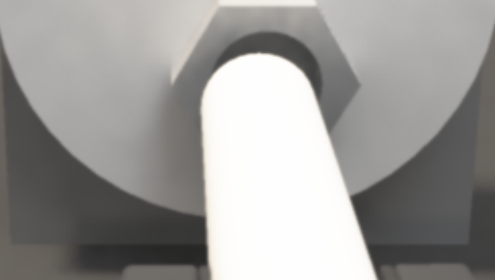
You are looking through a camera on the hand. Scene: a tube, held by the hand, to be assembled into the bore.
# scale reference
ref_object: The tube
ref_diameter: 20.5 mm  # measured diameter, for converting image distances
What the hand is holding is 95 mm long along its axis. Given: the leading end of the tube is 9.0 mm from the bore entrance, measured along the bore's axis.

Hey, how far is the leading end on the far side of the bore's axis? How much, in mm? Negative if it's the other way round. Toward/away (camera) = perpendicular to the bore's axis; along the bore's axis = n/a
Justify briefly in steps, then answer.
Leading end at (258, 108), bore at (266, 85)
Gap along the axis ≈ 9.0 mm
Pushed straight in, it lands at (255, 92)
Its miss has a component of 5.3 px away from the camera
Scale that way ≈ 5.05 px/mm
Offset = 5.3 / 5.05 = 1.0 mm
=> 1.0
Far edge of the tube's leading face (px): (269, 160)
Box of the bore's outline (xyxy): [210, 31, 322, 137]
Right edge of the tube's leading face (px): (314, 97)
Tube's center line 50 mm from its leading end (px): (281, 229)
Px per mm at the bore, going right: 5.4
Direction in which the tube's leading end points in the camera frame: [0.02, -0.30, 0.95]
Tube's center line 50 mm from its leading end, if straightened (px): (281, 229)
